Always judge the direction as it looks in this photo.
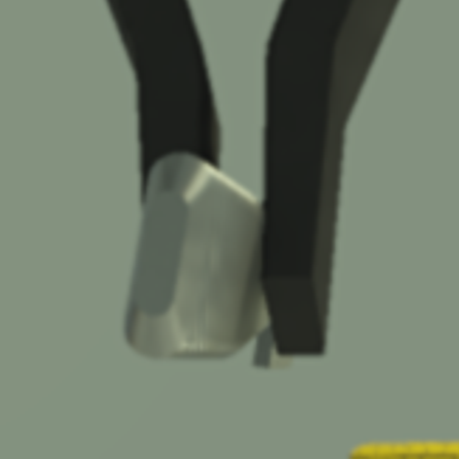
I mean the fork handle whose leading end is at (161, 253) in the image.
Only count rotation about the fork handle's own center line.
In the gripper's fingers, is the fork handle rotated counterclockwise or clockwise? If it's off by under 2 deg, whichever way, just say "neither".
clockwise
